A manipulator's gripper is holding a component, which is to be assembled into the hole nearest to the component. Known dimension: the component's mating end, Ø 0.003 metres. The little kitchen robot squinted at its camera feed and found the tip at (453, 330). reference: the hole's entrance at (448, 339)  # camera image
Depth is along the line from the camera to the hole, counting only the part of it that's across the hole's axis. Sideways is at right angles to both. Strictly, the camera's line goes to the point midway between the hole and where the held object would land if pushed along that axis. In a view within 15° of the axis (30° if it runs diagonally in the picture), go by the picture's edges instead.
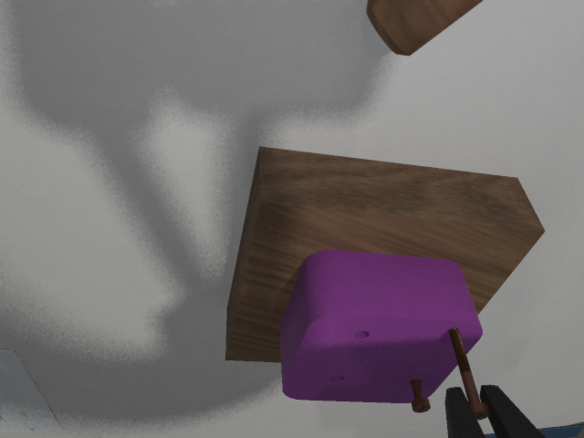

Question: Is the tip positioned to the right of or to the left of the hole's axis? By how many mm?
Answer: 2.2 mm right
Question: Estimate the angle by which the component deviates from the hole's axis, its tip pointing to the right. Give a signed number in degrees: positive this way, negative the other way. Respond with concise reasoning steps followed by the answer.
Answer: Tip at (453, 330)
20 mm back along its center line: (473, 399)
If it were straight, that would be at (474, 398)
The difference has a component of 1.2 px to the left
At about 4.0 px/mm, that's 1.2 / 4.0 = 0.3 mm
Its rear end leans asin(0.3 / 20) = 1° that way, so its tip points to the right
=> 1
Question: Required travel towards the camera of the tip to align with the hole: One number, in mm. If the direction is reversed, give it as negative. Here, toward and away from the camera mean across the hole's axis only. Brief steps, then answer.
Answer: Tip at (453, 330), hole at (448, 339)
Gap along the axis ≈ 0.2 mm
Pushed straight in, it lands at (453, 329)
Its miss has a component of 8.5 px nearer to the camera
Scale that way ≈ 1.74 px/mm
Offset = 8.5 / 1.74 = 4.9 mm
=> -4.9
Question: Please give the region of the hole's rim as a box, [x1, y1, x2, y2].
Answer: [441, 336, 455, 343]
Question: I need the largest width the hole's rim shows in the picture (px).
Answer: 15
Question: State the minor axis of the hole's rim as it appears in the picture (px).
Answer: 7
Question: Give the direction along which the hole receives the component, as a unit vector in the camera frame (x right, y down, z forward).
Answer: [-0.06, -0.73, 0.69]
